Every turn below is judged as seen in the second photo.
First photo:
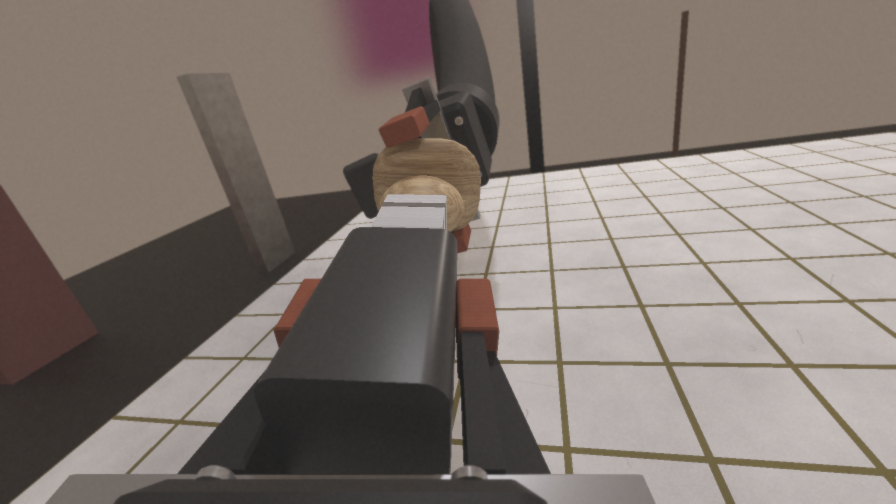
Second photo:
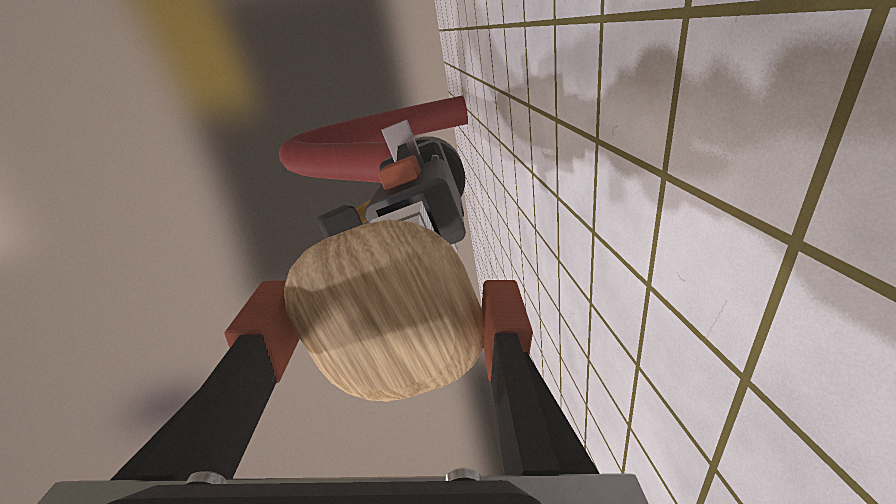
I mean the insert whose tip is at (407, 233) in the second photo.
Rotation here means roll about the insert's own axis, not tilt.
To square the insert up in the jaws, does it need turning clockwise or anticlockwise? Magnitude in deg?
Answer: 21° clockwise
